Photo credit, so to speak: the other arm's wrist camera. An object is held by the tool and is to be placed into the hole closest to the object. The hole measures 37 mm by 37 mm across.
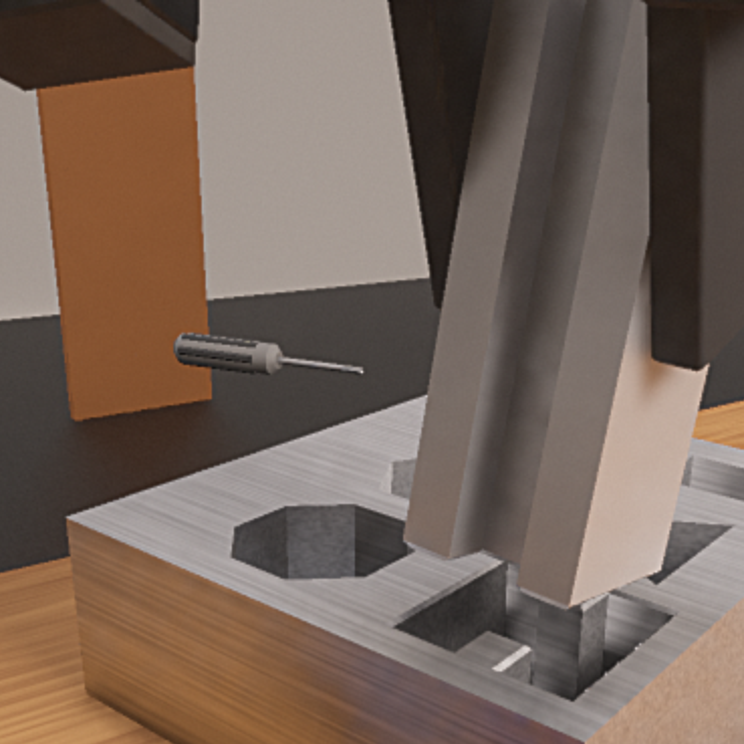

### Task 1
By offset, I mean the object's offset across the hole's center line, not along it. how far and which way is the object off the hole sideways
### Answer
1.0 mm left
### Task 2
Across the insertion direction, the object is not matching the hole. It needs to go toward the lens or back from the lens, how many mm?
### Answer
Back from the lens, 2.1 mm.
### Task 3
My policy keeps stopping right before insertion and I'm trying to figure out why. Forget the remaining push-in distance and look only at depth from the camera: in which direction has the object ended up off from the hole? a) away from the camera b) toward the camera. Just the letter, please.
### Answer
b
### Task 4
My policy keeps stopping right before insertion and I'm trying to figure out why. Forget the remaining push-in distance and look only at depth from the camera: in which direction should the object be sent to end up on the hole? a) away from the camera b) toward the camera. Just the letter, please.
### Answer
a
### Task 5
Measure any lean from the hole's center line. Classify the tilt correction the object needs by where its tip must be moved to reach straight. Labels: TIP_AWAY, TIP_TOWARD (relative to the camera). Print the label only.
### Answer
TIP_AWAY
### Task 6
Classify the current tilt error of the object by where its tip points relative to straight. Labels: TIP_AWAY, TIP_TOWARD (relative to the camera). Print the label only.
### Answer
TIP_TOWARD
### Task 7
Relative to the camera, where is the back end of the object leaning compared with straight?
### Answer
Away from the camera
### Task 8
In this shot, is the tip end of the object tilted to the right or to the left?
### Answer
It's tilted to the left.
